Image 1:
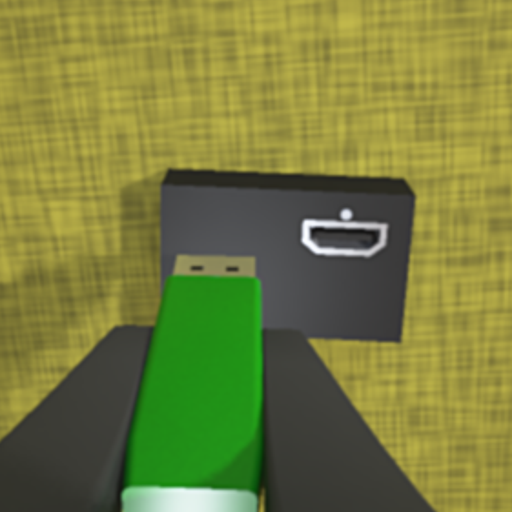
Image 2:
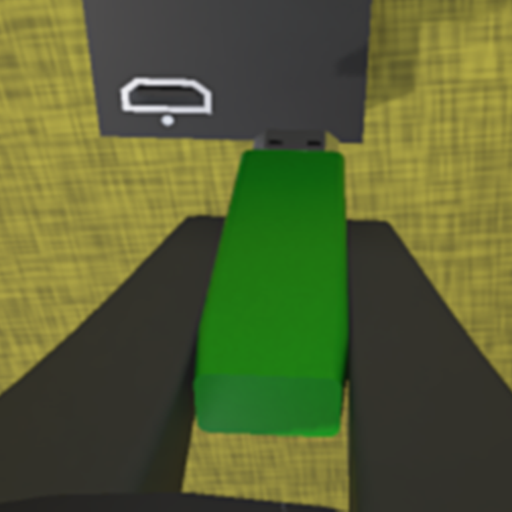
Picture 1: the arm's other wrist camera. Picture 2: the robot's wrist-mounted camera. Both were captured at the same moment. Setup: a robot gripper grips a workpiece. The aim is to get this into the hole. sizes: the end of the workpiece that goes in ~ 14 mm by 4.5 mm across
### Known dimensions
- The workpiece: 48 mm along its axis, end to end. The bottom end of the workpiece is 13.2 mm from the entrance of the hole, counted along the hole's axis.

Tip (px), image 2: (296, 140)
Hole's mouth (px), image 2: (166, 95)
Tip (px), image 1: (216, 266)
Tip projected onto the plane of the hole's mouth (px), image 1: (221, 235)
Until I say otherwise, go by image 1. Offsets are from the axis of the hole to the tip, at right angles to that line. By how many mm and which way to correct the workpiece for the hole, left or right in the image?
24.8 mm right
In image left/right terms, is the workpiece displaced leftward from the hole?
Yes
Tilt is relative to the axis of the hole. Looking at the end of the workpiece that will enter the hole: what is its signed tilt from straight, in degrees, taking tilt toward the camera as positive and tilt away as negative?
5°
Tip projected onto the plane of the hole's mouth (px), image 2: (299, 96)
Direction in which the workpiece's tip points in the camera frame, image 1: [0.03, -0.31, 0.95]
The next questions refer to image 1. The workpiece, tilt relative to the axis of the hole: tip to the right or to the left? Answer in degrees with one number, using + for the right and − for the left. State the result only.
-1
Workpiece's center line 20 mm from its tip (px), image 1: (208, 340)
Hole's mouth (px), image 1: (344, 238)
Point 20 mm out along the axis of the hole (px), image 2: (138, 165)
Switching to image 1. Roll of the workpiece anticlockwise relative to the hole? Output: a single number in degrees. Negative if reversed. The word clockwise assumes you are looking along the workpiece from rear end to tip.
+1
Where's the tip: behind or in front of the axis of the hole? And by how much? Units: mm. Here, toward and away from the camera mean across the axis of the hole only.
2.2 mm in front
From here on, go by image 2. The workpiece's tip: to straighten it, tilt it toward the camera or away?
Toward, by 5°.
